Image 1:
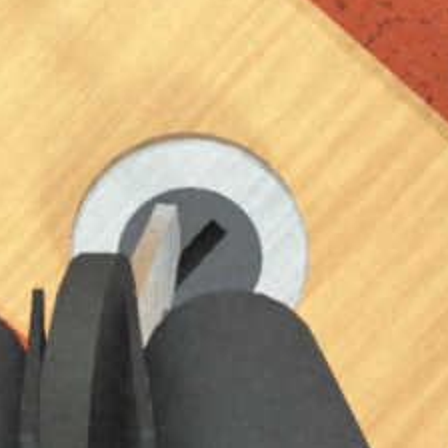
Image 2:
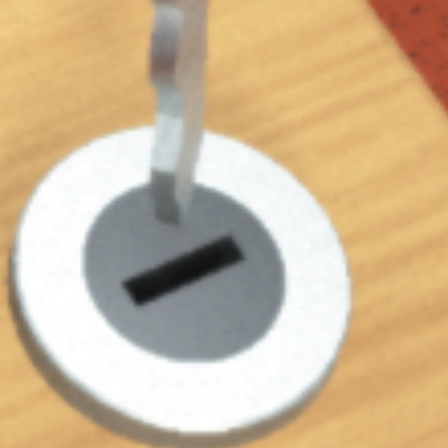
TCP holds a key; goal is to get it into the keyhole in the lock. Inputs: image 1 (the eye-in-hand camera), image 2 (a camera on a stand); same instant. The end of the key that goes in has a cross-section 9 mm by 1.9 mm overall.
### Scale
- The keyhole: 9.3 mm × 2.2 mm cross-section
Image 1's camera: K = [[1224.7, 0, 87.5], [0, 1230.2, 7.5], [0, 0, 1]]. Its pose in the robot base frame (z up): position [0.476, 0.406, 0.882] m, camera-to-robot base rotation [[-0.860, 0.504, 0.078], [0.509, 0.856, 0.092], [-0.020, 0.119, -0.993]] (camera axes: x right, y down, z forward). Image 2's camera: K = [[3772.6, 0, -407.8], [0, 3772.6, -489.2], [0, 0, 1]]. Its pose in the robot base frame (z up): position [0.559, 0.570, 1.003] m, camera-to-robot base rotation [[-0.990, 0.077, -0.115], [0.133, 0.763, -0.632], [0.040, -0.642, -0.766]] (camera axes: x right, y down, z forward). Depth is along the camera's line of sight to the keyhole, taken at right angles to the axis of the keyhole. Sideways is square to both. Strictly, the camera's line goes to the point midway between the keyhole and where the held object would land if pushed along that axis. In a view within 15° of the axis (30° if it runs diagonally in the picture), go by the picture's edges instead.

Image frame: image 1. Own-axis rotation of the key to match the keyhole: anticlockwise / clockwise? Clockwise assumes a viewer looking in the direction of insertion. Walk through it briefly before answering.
Across its tip, its midline runs from [160, 240] to [179, 241]
Matched to the keyhole, that would run from [163, 234] to [177, 247]
So it's rolled about 42° anticlockwise
Answer: clockwise
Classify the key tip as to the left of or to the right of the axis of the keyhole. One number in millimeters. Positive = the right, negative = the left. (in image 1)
-1.6
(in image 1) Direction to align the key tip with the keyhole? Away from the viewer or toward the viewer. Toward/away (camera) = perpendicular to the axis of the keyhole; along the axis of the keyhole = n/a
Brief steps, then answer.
Image 1: tip at [170, 241], keyhole at [189, 258]
Image 2: tip at [173, 208], keyhole at [183, 271]
Let g be the gap along the axis, d the offset away from image 1's camera, and s the offset to the right in image 1
s ≈ -1.6 mm
In image 1 it looks -2.0 mm out along the axis: 0.32 g + 0.95 d + 0.02 s = -2.0
In image 2 it looks 4.0 mm out along the axis: 0.51 g - 0.85 d + 0.13 s = 4.0
Solving: g = 3.1 mm, d = -3.1 mm
Answer: away
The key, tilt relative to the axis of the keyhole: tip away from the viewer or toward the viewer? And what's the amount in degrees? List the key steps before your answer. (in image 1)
Tip at [170, 241]
30 mm back along its center line: [128, 352]
If it were straight, that would be at [188, 363]
The difference has a component of 17.8 px toward the viewer
At about 12.72 px/mm, that's 17.8 / 12.72 = 1.4 mm
Its back end leans asin(1.4 / 30) = 3° that way, so its tip points away from the viewer
Answer: 3° away
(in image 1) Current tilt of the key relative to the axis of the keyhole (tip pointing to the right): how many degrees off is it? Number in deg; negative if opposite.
8
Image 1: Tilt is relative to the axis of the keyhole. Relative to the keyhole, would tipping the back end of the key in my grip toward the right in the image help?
Yes
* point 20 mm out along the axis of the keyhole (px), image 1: [204, 332]
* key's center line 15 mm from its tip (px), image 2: [176, 86]
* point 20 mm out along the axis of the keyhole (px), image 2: [230, 128]
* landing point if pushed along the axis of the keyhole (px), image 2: [166, 229]
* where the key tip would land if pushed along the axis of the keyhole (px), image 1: [168, 232]
